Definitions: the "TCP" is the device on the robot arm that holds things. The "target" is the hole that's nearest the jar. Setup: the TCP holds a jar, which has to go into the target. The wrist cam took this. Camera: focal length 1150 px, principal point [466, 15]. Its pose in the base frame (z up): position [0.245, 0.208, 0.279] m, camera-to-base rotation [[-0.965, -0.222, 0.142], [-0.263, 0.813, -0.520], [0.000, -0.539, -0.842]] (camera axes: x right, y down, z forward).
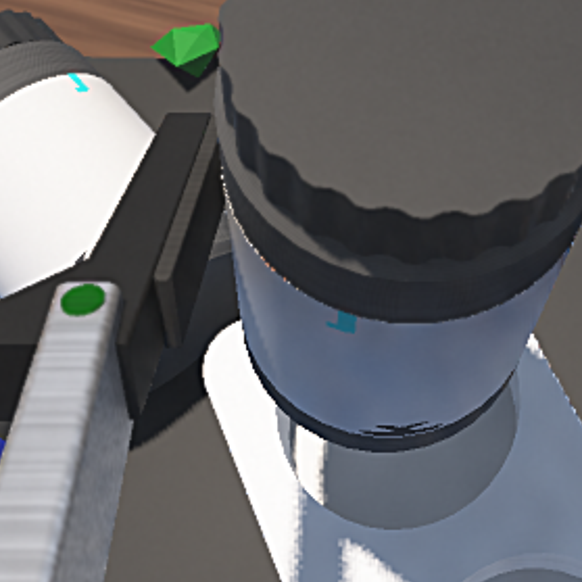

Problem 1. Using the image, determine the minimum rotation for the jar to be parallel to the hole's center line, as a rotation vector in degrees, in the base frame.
[-4, 6, 0]
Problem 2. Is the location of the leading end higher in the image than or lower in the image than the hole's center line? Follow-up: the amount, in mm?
Higher, 3.4 mm
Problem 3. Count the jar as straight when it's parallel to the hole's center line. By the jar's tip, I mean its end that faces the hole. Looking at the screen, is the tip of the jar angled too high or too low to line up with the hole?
Too low
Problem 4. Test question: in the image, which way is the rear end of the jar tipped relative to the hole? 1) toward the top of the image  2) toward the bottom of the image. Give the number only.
1
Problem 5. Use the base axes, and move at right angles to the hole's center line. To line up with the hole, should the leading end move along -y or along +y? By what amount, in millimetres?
+y, 3.3 mm
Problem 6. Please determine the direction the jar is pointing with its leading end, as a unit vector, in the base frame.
[0.10, 0.07, -0.99]
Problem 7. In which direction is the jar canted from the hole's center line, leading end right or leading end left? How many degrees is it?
Left, 6.5 degrees
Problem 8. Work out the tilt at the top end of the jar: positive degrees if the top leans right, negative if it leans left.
+6.5°
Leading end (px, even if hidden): [385, 309]
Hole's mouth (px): [398, 397]
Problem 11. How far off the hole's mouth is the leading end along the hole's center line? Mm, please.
Can't tell exactly from nearly end-on: about 38 to 64 mm. A look from the side would help.
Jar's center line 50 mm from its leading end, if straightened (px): [364, 193]
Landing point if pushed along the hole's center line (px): [398, 380]
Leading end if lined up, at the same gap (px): [385, 328]
